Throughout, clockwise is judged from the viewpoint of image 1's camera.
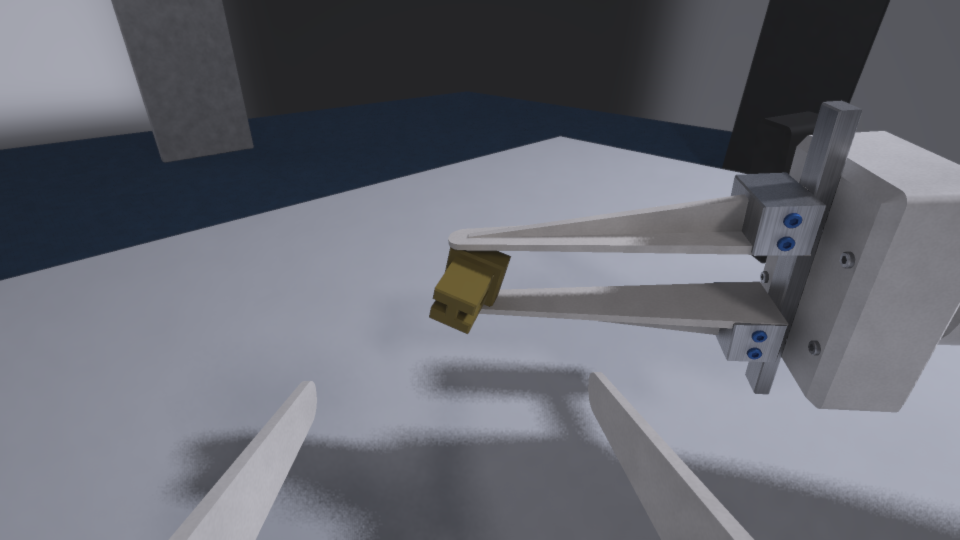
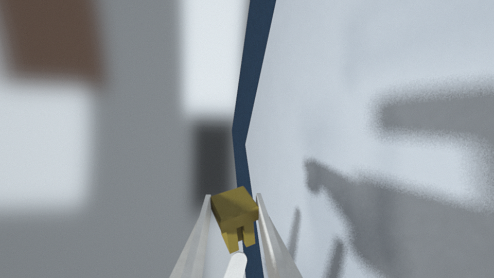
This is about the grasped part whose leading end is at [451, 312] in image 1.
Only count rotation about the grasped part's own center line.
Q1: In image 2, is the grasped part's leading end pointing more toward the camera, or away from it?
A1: away

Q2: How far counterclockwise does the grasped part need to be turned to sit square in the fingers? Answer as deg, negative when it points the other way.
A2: 20

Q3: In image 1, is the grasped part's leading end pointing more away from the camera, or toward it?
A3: toward

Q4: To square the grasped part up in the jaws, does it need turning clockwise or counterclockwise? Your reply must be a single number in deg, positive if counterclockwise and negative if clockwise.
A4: 20
